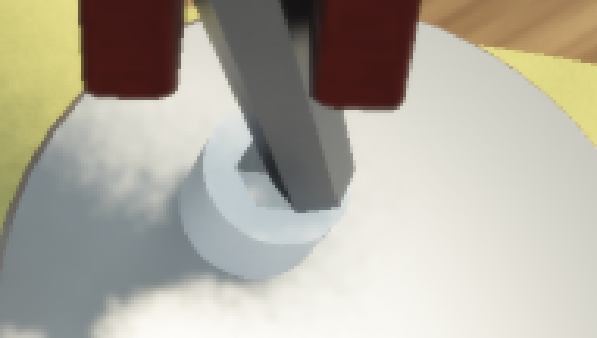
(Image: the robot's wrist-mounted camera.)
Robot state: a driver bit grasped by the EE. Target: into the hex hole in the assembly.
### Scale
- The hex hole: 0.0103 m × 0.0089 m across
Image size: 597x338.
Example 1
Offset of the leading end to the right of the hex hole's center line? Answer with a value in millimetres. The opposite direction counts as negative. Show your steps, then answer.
Leading end at [313, 176], hex hole at [279, 171]
Gap along the axis ≈ 1.7 mm
Pushed straight in, it lands at [309, 182]
Its miss has a component of 30.3 px to the right
Scale that way ≈ 8.64 px/mm
Offset = 30.3 / 8.64 = 3.5 mm
Answer: +3.5
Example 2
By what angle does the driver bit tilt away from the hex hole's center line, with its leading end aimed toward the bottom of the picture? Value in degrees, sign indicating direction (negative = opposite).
-6
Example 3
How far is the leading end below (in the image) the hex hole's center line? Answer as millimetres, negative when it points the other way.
+0.8
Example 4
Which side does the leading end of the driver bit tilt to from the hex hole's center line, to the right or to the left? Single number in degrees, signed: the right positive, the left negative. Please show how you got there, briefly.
Leading end at [313, 176]
30 mm back along its center line: [284, 86]
If it were straight, that would be at [408, 60]
The difference has a component of 117.5 px to the left
At about 10.45 px/mm, that's 117.5 / 10.45 = 11.2 mm
Its back end leans asin(11.2 / 30) = 22° that way, so its leading end points to the right
Answer: +22
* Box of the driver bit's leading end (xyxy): [279, 144, 348, 208]
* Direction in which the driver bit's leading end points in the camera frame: [0.08, 0.07, 0.99]
